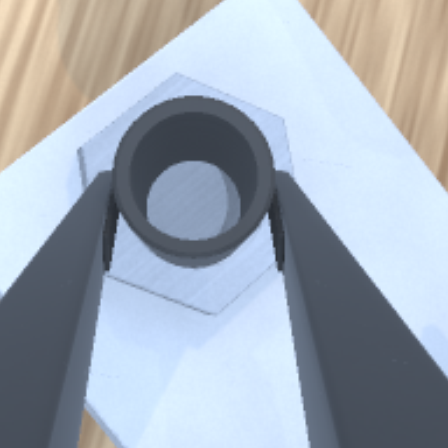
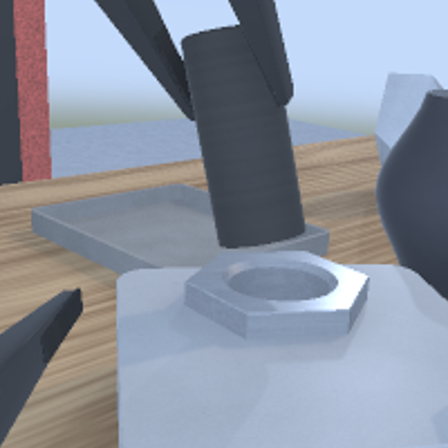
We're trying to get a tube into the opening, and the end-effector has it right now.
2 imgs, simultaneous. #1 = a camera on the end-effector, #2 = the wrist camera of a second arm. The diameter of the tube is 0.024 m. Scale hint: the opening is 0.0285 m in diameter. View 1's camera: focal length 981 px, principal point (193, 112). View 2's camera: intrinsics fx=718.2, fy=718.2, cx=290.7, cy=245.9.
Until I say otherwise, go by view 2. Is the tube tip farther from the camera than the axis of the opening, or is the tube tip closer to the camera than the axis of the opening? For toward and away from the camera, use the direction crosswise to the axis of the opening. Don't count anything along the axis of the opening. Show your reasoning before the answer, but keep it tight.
View 2: leading end at (262, 237), opening at (280, 278)
View 1: leading end at (193, 207), opening at (196, 192)
Let g be the gap along the axis, d the offset away from view 2's camera, and s the offset to the right in view 2
s ≈ -5.5 mm
In view 2 it looks 10.7 mm out along the axis: 0.93 g + 0.36 d + 0.01 s = 10.7
In view 1 it looks 2.7 mm across the axis (down is positive): -0.99 d - 0.16 s = 2.7
Solving: g = 12.3 mm, d = -1.8 mm
Answer: closer
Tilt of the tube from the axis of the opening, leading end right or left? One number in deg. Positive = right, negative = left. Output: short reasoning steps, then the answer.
Leading end at (262, 237)
50 mm back along its center line: (229, 48)
If it were straight, that would be at (273, 46)
The difference has a component of 45.1 px left
At about 3.96 px/mm, that's 45.1 / 3.96 = 11.4 mm
Its rear end leans asin(11.4 / 50) = 13° that way, so its leading end points right
Answer: 13
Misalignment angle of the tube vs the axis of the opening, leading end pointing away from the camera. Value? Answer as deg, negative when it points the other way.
-8
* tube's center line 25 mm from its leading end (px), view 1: (193, 195)
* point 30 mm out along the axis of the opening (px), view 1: (240, 179)
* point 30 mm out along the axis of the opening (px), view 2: (286, 172)
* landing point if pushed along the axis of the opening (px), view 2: (260, 279)
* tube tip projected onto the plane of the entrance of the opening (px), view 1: (178, 211)
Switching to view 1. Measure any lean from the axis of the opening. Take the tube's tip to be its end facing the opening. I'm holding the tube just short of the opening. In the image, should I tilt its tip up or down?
Up
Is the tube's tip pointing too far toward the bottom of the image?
Yes
